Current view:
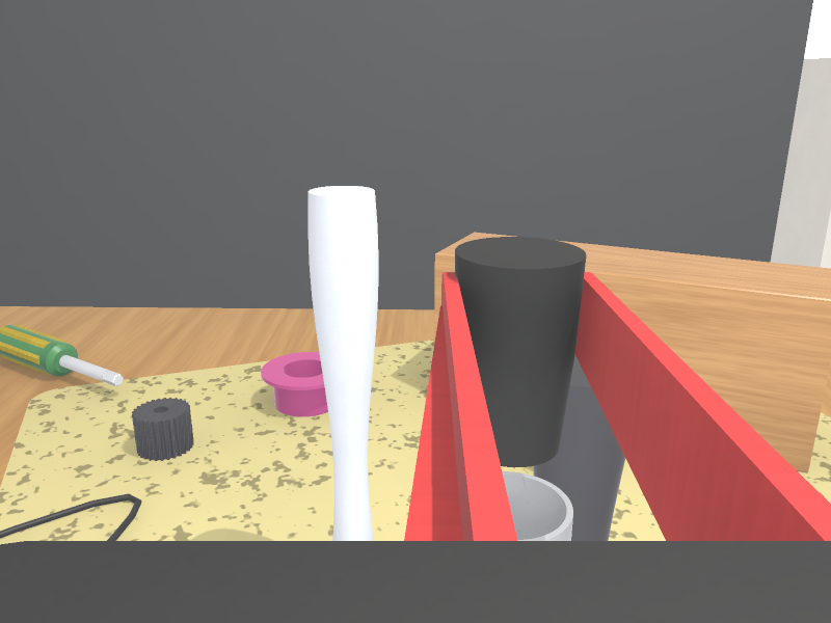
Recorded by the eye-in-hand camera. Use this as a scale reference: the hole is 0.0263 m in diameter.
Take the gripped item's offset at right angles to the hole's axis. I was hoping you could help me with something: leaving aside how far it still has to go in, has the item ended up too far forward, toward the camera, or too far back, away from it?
back

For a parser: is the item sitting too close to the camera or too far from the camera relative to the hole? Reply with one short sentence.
It is too far from the camera.
